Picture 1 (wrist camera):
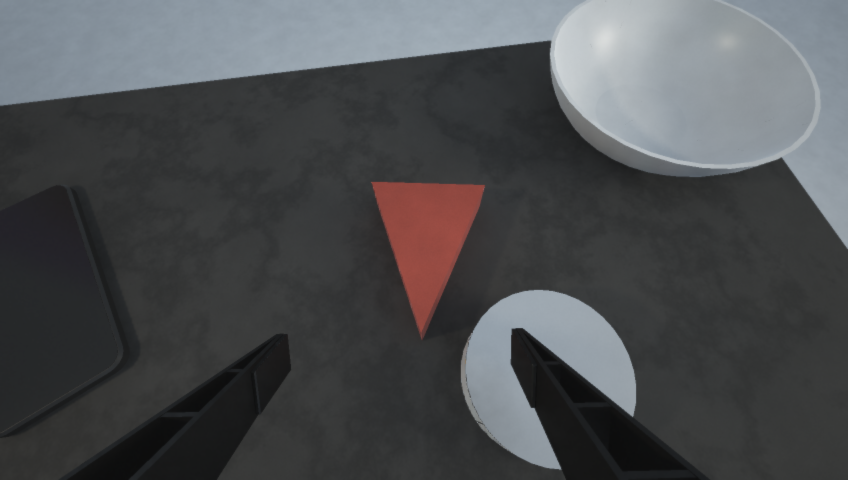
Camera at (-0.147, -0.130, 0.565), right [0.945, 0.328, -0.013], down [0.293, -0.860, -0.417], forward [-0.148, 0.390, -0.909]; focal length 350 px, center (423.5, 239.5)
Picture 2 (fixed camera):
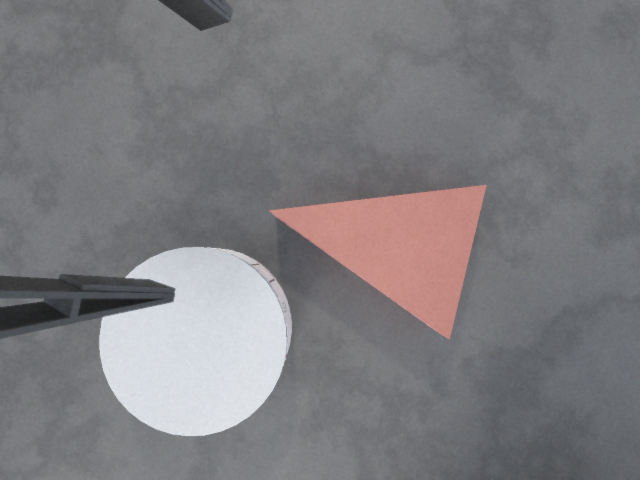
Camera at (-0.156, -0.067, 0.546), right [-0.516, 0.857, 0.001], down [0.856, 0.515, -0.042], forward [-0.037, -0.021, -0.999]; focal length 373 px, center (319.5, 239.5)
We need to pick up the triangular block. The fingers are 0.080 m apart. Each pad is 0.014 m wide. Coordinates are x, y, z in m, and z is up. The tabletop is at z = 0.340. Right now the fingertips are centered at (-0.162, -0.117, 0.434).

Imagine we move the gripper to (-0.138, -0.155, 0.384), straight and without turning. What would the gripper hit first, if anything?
Nothing

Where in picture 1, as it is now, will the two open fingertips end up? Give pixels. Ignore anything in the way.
(339, 468) and (521, 464)

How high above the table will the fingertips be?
0.044 m

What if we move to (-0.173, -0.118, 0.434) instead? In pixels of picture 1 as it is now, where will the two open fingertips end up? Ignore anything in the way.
(261, 344) and (480, 339)

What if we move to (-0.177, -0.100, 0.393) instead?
(309, 317) and (471, 313)
